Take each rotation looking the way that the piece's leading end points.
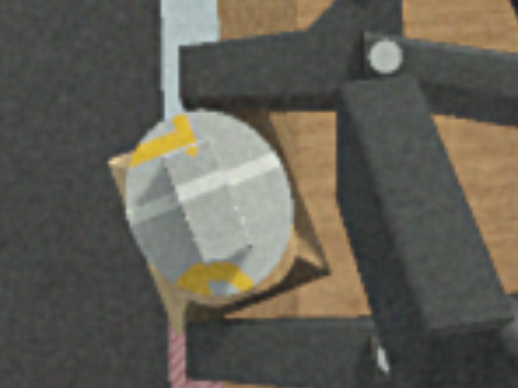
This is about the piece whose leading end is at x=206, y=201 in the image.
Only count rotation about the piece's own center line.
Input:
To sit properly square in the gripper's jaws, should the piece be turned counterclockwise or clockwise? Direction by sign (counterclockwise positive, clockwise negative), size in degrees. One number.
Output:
+20
